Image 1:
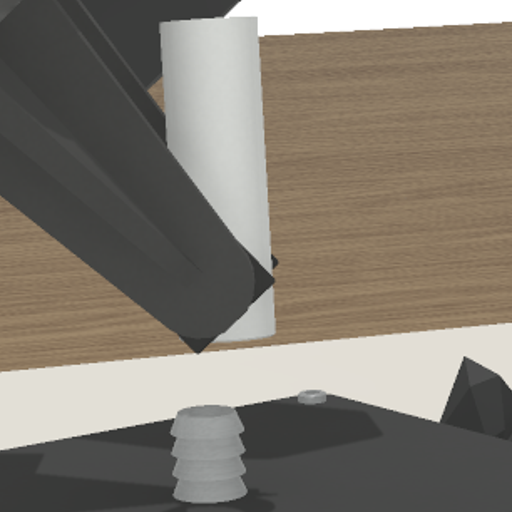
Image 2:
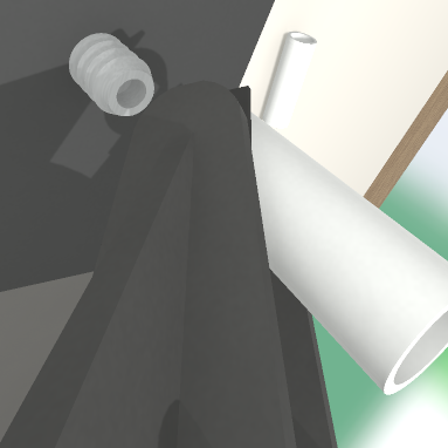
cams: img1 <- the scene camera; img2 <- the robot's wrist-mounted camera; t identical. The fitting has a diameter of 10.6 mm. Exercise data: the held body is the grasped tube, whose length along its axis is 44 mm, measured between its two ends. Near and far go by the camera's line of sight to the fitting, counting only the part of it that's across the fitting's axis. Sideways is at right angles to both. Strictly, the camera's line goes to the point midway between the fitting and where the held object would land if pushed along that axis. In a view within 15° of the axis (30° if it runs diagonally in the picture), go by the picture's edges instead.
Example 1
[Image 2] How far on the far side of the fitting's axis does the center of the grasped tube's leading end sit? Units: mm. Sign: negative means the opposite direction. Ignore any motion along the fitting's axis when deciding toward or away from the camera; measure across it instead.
4
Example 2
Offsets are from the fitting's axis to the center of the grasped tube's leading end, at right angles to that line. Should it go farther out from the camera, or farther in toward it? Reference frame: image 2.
Farther in toward the camera, 4 mm.
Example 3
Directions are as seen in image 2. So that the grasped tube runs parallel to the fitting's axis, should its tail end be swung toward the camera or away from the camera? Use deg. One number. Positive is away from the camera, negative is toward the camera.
6
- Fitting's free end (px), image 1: (206, 411)
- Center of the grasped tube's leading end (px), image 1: (227, 337)
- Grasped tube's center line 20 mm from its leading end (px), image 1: (218, 194)
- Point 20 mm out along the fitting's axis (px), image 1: (199, 273)
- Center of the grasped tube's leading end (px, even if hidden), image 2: (198, 126)
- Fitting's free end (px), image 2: (131, 93)
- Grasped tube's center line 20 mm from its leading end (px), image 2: (277, 198)
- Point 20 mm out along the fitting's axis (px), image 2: (201, 161)
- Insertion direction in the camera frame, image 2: [-0.62, -0.55, 0.56]
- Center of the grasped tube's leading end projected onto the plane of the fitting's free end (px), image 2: (160, 92)
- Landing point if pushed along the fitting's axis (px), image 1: (231, 416)
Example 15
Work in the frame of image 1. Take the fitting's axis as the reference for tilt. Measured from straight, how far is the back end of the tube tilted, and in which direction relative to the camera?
6°, away from the camera
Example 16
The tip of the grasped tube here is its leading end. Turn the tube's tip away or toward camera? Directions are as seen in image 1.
away
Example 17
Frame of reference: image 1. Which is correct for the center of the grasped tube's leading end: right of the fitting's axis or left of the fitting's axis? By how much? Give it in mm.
Right, 4 mm
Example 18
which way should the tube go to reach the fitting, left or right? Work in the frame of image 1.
left
